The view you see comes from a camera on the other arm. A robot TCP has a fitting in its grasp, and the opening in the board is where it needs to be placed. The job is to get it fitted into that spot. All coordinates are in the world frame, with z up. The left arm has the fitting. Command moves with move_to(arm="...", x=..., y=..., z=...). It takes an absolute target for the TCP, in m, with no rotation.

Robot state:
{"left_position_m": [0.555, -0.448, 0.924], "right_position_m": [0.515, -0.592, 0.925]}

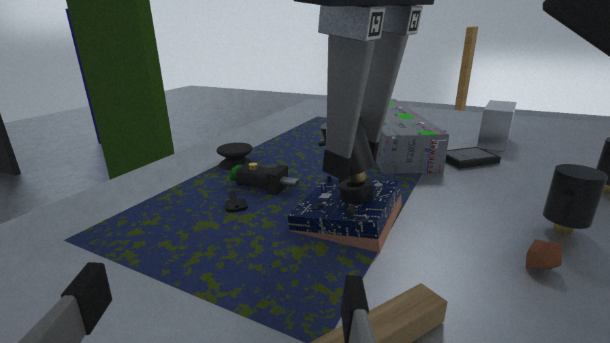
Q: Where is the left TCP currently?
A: [0.555, -0.448, 0.924]
